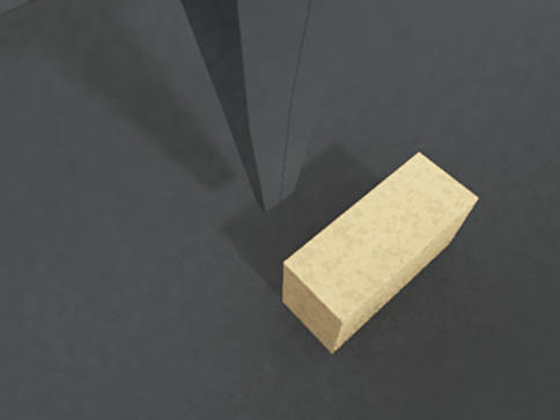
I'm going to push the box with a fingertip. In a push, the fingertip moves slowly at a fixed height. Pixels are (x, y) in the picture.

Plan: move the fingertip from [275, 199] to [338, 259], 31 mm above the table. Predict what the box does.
It slides, and turns counterclockwise by about 15° (seen from above).
